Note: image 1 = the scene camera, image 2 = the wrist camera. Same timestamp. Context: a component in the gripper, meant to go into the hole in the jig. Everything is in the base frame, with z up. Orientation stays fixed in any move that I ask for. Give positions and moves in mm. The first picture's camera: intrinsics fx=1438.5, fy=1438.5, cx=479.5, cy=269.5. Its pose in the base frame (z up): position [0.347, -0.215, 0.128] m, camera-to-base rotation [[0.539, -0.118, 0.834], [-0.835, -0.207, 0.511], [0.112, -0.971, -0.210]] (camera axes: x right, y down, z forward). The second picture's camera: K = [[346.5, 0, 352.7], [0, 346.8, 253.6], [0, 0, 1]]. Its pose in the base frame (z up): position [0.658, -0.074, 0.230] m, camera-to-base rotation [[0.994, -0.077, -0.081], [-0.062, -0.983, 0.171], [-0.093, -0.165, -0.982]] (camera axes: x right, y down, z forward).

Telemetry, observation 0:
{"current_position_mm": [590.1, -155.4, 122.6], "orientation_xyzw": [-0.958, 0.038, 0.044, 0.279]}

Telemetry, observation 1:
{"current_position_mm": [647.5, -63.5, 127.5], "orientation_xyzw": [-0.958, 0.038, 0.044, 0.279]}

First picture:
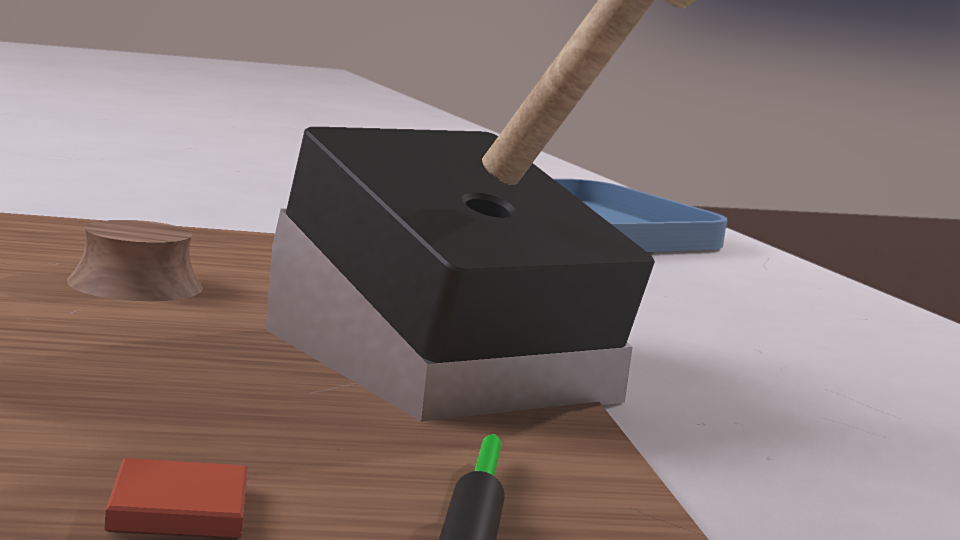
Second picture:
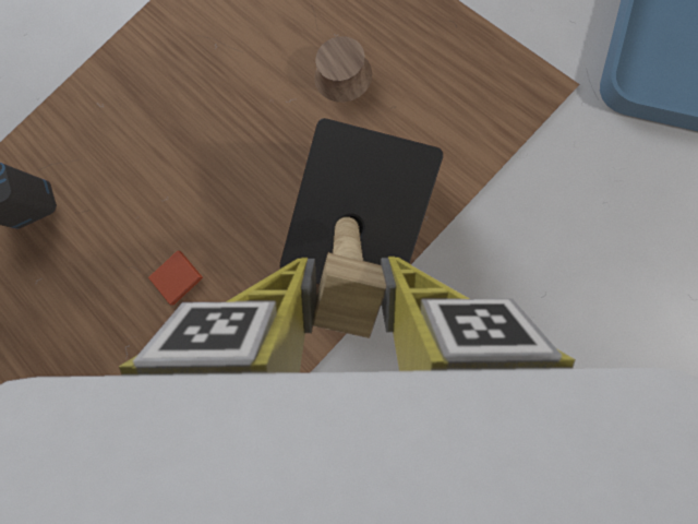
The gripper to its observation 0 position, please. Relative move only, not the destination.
[-57.4, -91.9, -4.9]
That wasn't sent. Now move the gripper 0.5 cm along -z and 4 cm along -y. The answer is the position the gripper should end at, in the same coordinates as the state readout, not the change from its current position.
[647.5, -103.5, 122.5]
